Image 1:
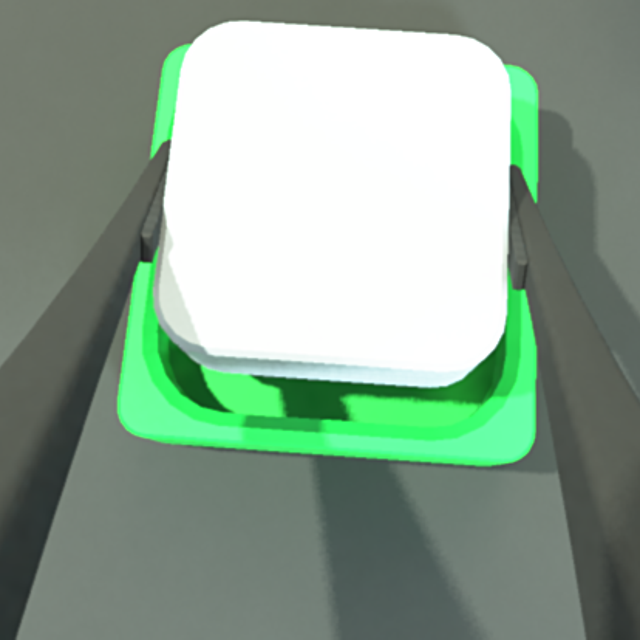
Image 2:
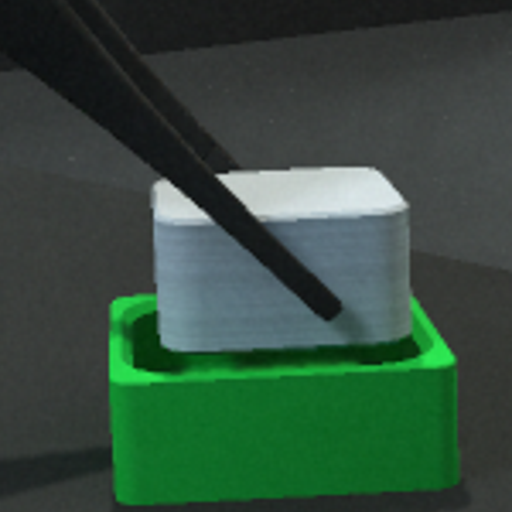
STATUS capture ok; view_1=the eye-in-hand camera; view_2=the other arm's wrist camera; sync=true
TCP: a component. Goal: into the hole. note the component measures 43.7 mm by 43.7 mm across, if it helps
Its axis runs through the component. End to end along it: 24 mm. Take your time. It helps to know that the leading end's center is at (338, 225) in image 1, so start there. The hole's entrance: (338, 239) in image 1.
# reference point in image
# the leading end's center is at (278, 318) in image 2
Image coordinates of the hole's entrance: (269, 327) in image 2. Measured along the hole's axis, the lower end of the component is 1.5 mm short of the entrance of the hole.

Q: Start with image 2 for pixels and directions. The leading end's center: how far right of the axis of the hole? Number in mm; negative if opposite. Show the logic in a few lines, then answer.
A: Leading end at (278, 318), hole at (269, 327)
Gap along the axis ≈ 1.5 mm
Pushed straight in, it lands at (279, 326)
Its miss has a component of 9.2 px right
Scale that way ≈ 5.51 px/mm
Offset = 9.2 / 5.51 = 1.7 mm
=> 1.7
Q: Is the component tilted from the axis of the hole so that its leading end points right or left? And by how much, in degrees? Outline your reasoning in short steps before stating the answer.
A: Leading end at (278, 318)
20 mm back along its center line: (274, 211)
If it were straight, that would be at (274, 211)
The difference has a component of 0.1 px left
At about 5.57 px/mm, that's 0.1 / 5.57 = 0.0 mm
Its top leans asin(0.0 / 20) = 0° that way
=> 0°
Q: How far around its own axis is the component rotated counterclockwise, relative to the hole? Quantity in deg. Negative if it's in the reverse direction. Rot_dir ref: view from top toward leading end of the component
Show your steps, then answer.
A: Across its leading end, its midline runs from (163, 325) to (393, 312)
Matched to the hole, that would run from (163, 325) to (393, 312)
So it's rolled about 0°
=> 0
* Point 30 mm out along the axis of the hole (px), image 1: (338, 188)
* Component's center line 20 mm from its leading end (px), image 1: (337, 192)
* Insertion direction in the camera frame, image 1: [-0.01, 0.37, 0.93]
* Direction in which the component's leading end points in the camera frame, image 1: [-0.01, 0.37, 0.93]
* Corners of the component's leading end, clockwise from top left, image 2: (161, 297), (377, 285), (413, 343), (166, 357)
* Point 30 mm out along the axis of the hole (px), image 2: (263, 165)
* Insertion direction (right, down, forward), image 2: [0.05, 0.98, 0.17]
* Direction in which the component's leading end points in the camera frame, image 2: [0.05, 0.98, 0.17]
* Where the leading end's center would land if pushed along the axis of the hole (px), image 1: (338, 227)
